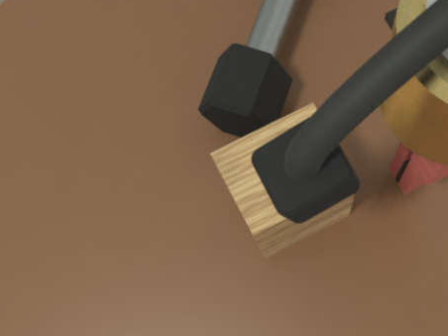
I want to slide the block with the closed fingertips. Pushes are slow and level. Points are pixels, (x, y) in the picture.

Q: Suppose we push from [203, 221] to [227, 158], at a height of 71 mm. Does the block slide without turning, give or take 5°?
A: No
